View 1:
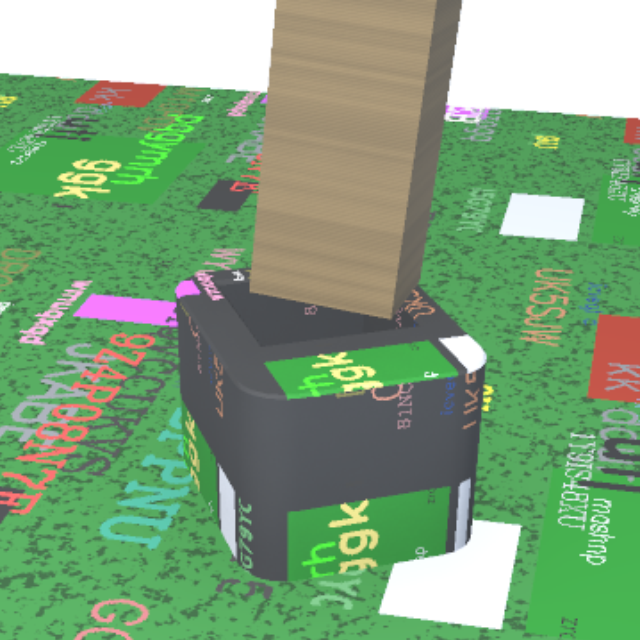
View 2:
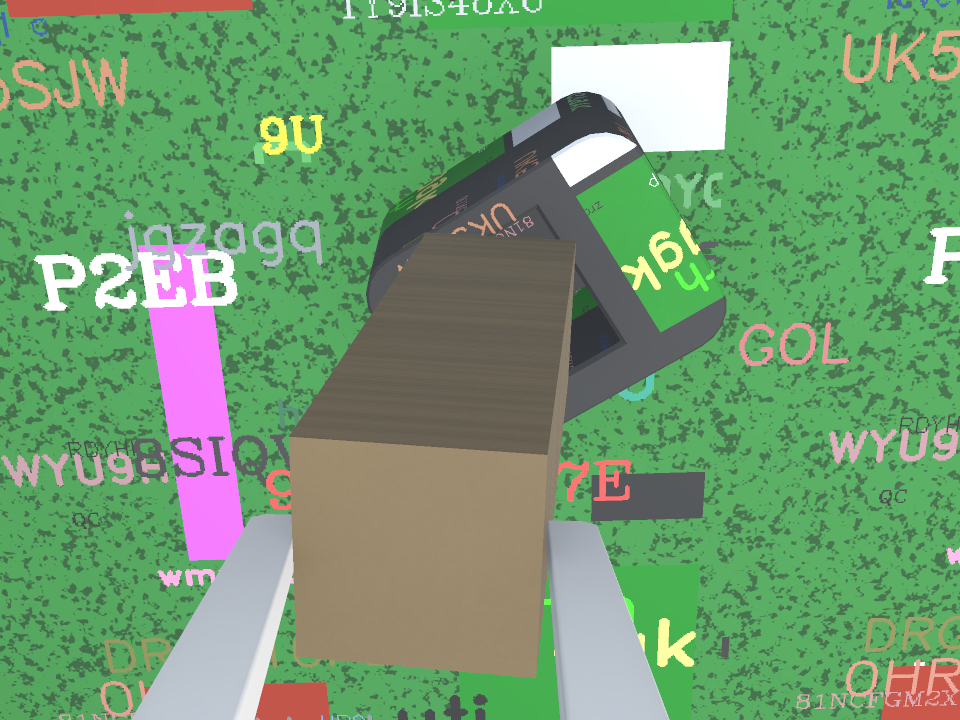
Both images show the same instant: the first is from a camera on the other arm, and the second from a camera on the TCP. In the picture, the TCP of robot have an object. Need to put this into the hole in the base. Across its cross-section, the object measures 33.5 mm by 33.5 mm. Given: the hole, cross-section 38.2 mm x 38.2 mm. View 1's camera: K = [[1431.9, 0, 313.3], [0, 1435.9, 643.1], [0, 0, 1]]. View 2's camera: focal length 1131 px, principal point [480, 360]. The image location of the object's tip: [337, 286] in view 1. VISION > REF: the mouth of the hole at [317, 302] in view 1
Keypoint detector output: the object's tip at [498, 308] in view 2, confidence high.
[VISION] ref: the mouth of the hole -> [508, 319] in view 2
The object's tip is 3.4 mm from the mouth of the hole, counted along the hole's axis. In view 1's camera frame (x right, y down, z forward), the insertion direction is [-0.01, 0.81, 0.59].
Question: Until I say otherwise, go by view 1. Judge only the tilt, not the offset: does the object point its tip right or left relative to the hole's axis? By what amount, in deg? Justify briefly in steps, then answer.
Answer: Tip at [337, 286]
50 mm back along its center line: [364, 61]
If it were straight, that would be at [341, 65]
The difference has a component of 23.4 px right
At about 4.59 px/mm, that's 23.4 / 4.59 = 5.1 mm
Its tail end leans asin(5.1 / 50) = 6° that way, so its tip points left
Answer: left, 6°
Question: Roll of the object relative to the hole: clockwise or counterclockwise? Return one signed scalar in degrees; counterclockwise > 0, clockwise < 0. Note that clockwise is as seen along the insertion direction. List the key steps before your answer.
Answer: Across its tip, its midline runs from [269, 273] to [405, 299]
Matched to the hole, that would run from [270, 285] to [402, 287]
So it's rolled about 34° clockwise
Answer: -34
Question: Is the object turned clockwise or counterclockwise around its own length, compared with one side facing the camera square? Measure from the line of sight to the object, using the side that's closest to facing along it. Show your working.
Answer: Across its tip, its midline runs from [269, 273] to [405, 299]
Square to the camera, that would run from [267, 277] to [407, 295]
So it's rolled about 12° clockwise
Answer: clockwise
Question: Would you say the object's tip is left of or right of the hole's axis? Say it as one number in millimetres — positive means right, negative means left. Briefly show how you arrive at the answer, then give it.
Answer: Tip at [337, 286], hole at [317, 302]
Gap along the axis ≈ 3.4 mm
Pushed straight in, it lands at [337, 299]
Its miss has a component of 19.6 px right
Scale that way ≈ 4.21 px/mm
Offset = 19.6 / 4.21 = 4.7 mm
Answer: 4.7
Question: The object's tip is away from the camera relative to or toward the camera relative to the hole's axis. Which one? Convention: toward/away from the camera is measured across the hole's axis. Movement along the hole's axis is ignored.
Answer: away
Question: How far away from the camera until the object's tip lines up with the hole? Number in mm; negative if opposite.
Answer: -1.5
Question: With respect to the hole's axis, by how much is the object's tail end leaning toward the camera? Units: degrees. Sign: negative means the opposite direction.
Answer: -5
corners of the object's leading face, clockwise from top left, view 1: [249, 291], [288, 256], [419, 281], [390, 319]
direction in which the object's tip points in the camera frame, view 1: [-0.11, 0.85, 0.51]
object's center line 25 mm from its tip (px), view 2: [486, 343]
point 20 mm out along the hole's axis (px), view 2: [511, 354]
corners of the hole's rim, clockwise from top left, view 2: [394, 296], [536, 209], [621, 342], [483, 421]
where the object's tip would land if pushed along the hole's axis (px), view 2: [498, 302]
